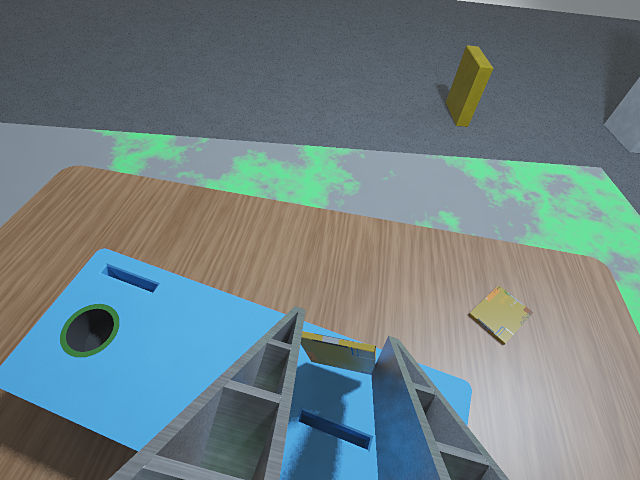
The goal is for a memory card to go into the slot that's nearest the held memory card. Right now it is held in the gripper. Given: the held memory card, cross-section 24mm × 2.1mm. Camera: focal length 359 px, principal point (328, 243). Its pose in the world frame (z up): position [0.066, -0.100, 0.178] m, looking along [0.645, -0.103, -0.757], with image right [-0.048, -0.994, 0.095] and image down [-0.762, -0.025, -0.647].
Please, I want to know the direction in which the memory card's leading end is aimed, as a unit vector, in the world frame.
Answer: [0.14, -0.21, -0.97]
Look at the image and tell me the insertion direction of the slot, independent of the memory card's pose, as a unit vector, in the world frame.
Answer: [0.14, -0.06, -0.99]
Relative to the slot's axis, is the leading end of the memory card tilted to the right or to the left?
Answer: Right
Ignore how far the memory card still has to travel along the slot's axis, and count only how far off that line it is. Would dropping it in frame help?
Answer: Yes
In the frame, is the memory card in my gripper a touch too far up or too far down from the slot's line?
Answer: up
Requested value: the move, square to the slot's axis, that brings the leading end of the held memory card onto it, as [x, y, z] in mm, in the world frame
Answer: [-20.2, 3.9, -3.1]
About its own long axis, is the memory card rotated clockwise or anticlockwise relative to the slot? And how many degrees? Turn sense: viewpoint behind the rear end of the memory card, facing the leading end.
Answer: Anticlockwise, 7°
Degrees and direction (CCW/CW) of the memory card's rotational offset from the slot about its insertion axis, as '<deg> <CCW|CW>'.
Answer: 7 CCW
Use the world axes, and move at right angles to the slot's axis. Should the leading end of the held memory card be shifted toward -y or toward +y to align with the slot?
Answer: +y
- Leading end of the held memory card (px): (343, 366)
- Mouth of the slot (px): (334, 429)
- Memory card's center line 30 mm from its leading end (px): (335, 342)
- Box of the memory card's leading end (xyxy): [311, 356, 375, 376]
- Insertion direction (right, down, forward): [-0.04, 0.53, 0.84]
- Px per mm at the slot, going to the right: 2.8
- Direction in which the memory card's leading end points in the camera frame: [0.11, 0.52, 0.85]
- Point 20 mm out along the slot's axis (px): (338, 423)
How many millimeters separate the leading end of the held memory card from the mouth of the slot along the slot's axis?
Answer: Hard to tell from nearly end-on: about 0 to 8 mm. A side view would help.
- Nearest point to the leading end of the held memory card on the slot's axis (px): (335, 427)
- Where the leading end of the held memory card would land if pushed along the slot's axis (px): (342, 369)
